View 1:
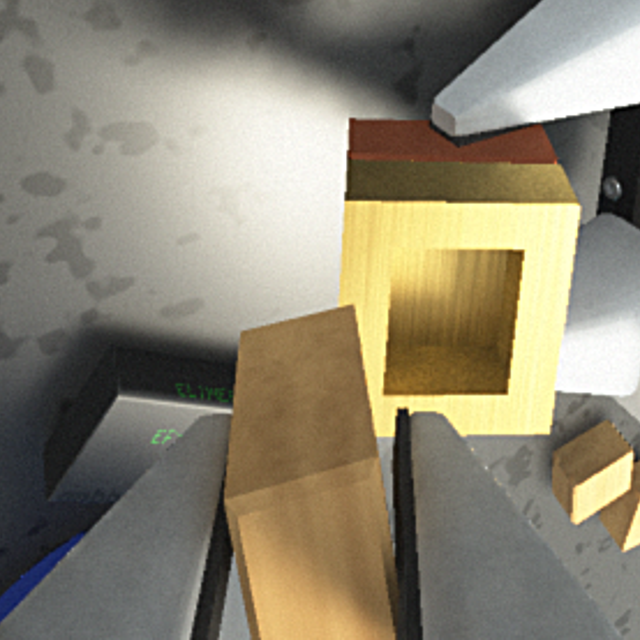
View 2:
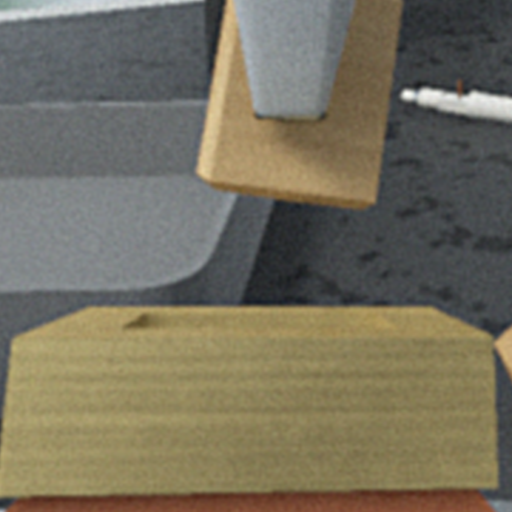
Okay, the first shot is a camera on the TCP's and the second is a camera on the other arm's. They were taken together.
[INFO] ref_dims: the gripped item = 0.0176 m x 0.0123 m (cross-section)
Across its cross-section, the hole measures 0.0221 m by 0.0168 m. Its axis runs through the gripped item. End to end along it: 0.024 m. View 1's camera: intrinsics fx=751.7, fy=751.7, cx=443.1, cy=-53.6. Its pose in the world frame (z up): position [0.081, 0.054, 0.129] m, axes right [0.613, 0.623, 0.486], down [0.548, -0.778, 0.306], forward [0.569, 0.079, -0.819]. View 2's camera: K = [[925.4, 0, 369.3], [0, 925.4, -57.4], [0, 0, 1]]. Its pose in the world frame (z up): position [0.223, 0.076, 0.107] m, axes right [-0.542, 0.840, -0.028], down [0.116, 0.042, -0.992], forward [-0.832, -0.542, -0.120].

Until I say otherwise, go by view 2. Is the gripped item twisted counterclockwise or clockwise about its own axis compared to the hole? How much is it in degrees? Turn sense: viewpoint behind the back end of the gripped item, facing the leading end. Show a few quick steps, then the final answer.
Across its leading end, its midline runs from (210, 186) to (350, 204)
Matched to the hole, that would run from (210, 185) to (352, 206)
So it's rolled about 11° counterclockwise
Answer: 11 deg counterclockwise
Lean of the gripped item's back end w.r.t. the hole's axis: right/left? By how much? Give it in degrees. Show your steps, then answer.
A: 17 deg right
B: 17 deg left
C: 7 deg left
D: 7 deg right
Leading end at (281, 195)
10 mm back along its center line: (296, 104)
If it were straight, that would be at (284, 104)
The difference has a component of 11.1 px right
At about 8.92 px/mm, that's 11.1 / 8.92 = 1.2 mm
Its back end leans asin(1.2 / 10) = 7° that way, so its leading end points left
Answer: D
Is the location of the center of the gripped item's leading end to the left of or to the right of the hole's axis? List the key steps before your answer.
Leading end at (281, 195), hole at (261, 319)
Gap along the axis ≈ 11.2 mm
Pushed straight in, it lands at (277, 305)
Its miss has a component of 15.8 px right
Scale that way ≈ 10.35 px/mm
Offset = 15.8 / 10.35 = 1.5 mm
Answer: right
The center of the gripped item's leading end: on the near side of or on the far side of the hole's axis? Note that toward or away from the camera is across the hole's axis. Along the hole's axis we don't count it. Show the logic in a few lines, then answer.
View 2: leading end at (281, 195), hole at (261, 319)
View 1: leading end at (310, 384), hole at (452, 323)
Let g be the gap along the axis, d the offset away from view 2's camera, and s the offset to the right in view 2
s ≈ 1.5 mm
In view 2 it looks 12.6 mm out along the axis: 1.0 g + 0.08 d = 12.6
In view 1 it looks -16.6 mm across the axis (right is positive): -0.98 d + 0.21 s = -16.6
Solving: g = 11.2 mm, d = 17.3 mm
Answer: far side
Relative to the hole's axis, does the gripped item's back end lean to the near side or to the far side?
near side
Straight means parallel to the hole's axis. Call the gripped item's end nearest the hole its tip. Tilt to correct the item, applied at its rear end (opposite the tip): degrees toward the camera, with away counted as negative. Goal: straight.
-6°
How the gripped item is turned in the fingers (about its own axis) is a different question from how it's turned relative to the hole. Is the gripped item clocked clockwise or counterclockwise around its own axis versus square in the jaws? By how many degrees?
12 deg counterclockwise
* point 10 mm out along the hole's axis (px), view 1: (462, 385)
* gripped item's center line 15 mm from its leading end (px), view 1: (315, 494)
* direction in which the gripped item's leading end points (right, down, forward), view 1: [-0.20, -0.11, 0.97]
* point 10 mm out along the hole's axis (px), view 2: (266, 201)
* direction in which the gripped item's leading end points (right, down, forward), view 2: [-0.14, 0.97, -0.22]
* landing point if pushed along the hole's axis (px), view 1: (317, 313)
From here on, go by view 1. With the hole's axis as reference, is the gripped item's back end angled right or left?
right
